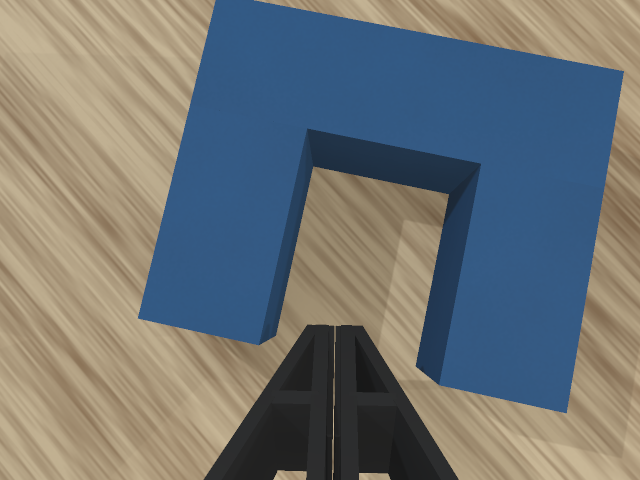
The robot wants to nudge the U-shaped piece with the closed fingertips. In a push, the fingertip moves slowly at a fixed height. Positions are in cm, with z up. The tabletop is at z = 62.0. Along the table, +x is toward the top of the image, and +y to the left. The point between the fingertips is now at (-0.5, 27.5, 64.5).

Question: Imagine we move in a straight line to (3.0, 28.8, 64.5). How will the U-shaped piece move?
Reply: It slides, and turns clockwise by about 20° (seen from above).

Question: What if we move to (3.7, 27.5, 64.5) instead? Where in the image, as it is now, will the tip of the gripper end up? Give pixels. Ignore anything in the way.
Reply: (334, 156)

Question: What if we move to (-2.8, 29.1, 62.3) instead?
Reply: (270, 438)
